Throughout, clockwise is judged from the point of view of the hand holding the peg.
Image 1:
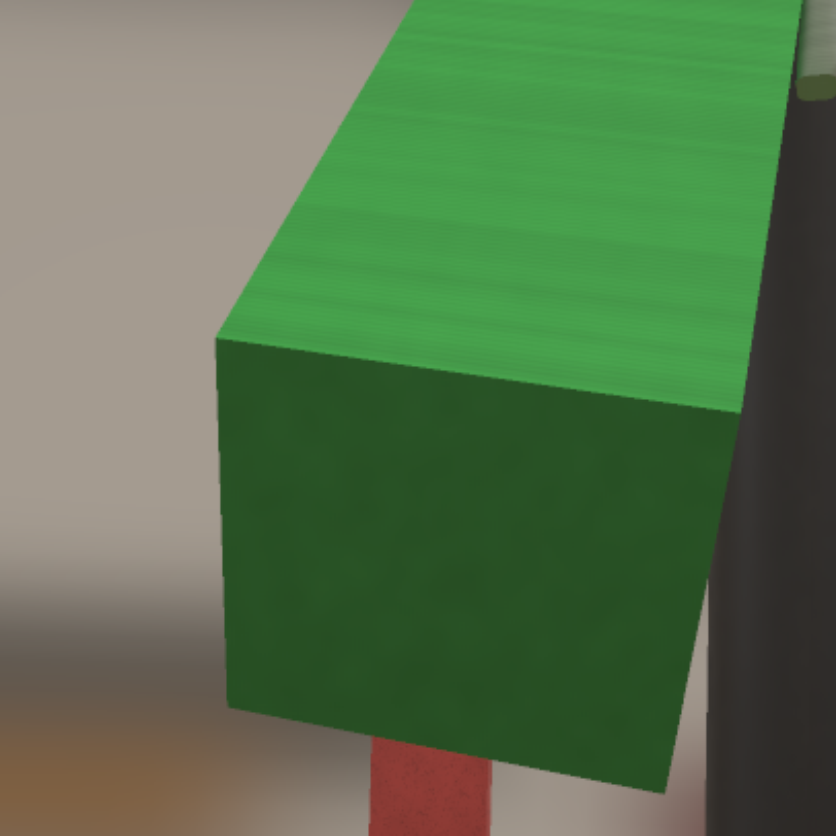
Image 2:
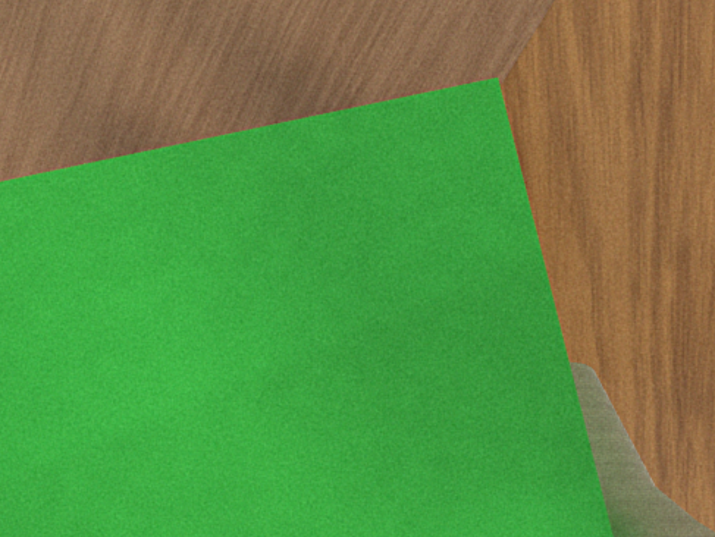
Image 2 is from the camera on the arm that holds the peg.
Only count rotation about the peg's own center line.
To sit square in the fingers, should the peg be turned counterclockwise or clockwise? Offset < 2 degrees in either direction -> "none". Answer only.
clockwise

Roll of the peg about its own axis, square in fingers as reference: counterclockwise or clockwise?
counterclockwise
